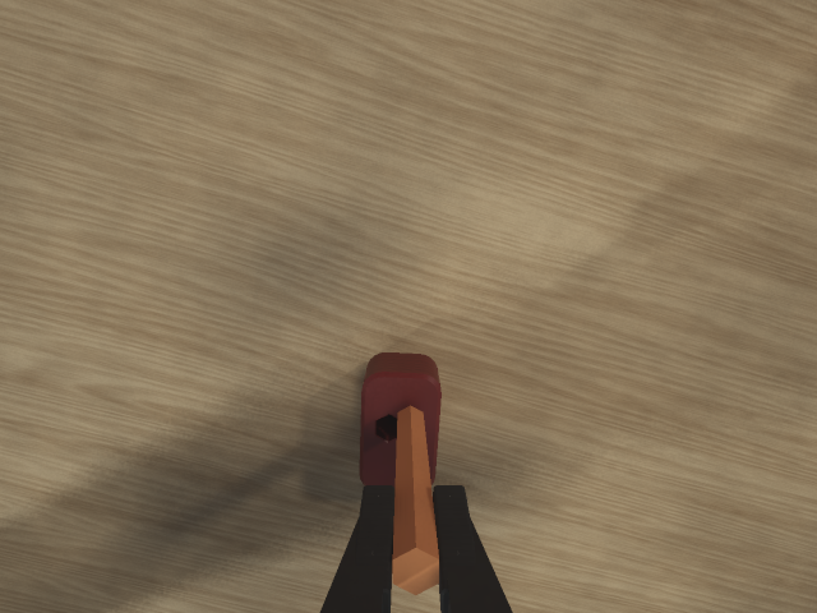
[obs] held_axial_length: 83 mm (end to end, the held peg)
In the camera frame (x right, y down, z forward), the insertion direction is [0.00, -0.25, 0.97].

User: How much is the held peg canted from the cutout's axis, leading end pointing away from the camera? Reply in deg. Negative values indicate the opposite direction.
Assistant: 5
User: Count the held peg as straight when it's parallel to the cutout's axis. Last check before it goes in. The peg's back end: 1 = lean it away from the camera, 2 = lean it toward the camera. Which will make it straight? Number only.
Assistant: 1
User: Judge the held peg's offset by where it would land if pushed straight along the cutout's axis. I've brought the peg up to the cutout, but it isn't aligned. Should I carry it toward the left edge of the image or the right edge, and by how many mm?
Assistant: The left edge, 8.7 mm
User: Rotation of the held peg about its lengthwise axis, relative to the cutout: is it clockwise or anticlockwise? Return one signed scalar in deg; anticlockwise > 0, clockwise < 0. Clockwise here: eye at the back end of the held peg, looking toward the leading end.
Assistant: 3
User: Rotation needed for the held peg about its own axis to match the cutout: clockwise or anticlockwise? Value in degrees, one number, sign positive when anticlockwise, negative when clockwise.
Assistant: -3
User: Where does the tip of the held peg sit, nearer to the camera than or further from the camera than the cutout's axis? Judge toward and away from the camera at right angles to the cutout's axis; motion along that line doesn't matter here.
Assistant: nearer
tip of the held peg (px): x=410, y=419
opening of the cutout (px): x=388, y=428
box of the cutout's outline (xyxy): [375, 415, 402, 441]
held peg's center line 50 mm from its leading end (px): x=412, y=488
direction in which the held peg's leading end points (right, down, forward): [-0.01, -0.16, 0.99]
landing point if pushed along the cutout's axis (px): x=410, y=410
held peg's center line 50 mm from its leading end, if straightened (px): x=411, y=502
